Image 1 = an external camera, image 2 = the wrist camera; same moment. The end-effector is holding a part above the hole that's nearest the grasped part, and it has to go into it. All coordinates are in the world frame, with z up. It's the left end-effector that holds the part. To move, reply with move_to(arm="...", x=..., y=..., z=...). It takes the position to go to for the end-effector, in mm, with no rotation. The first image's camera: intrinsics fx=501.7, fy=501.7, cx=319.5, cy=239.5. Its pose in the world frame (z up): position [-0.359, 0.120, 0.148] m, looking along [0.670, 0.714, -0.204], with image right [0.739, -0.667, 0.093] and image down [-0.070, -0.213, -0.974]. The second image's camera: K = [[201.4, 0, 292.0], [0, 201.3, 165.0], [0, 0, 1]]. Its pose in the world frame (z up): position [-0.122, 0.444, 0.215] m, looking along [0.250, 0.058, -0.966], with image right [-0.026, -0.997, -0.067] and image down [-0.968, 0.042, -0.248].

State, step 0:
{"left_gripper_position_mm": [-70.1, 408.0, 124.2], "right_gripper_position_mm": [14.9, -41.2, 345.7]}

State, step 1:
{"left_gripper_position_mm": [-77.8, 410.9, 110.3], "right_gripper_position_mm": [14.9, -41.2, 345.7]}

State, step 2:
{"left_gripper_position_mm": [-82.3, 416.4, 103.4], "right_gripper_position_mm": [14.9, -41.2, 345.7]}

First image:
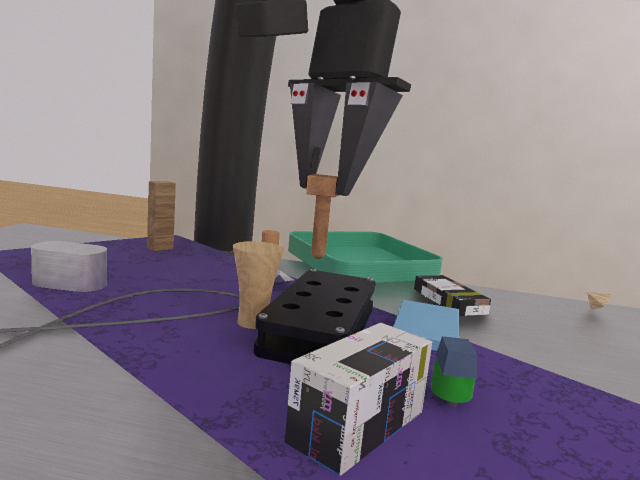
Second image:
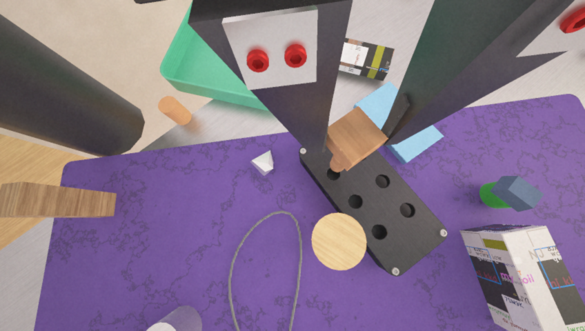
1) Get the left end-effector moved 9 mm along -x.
move_to(arm="left", x=-91.3, y=416.4, z=103.4)
